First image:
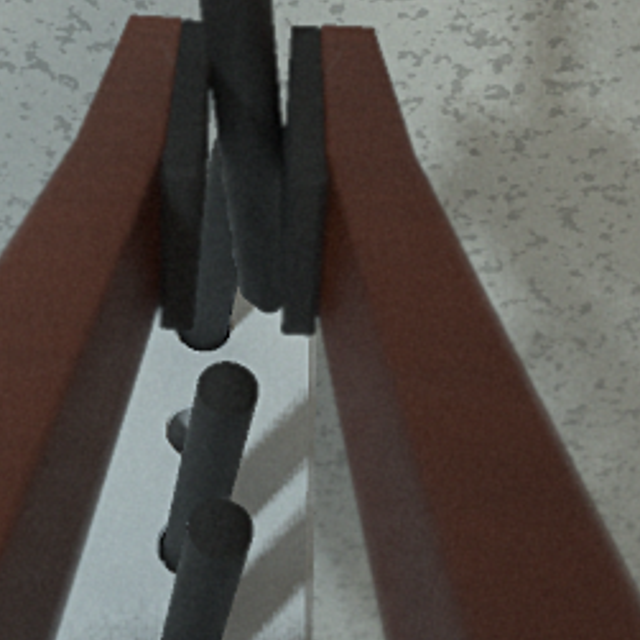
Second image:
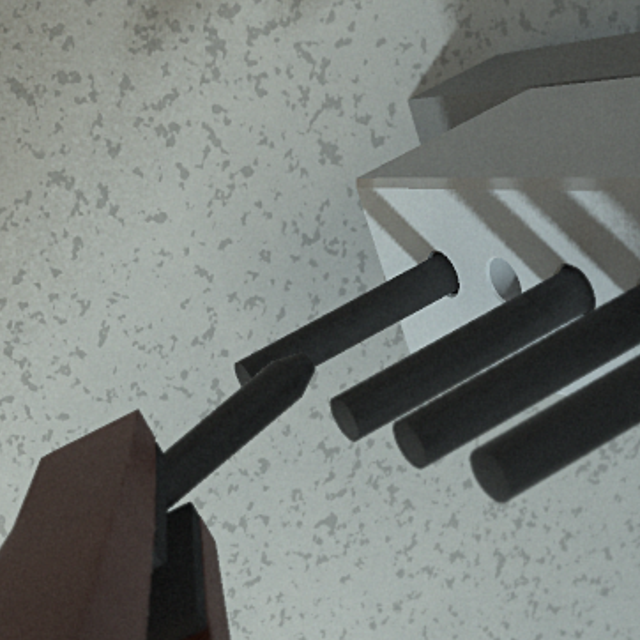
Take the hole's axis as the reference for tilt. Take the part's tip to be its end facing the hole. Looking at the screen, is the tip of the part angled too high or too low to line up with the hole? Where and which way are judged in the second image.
Too high

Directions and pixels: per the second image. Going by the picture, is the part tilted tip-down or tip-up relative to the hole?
tip-up

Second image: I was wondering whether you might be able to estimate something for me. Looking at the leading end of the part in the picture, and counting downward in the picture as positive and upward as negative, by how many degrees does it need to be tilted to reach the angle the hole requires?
+11°

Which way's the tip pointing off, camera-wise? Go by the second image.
Toward the camera.

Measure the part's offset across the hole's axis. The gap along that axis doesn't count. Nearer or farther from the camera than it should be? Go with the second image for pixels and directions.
nearer

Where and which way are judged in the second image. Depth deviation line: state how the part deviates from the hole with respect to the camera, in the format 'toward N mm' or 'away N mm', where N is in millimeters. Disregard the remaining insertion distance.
toward 3.1 mm

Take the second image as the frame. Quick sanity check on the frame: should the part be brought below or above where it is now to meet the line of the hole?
Below

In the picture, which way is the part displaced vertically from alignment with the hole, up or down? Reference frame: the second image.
Up
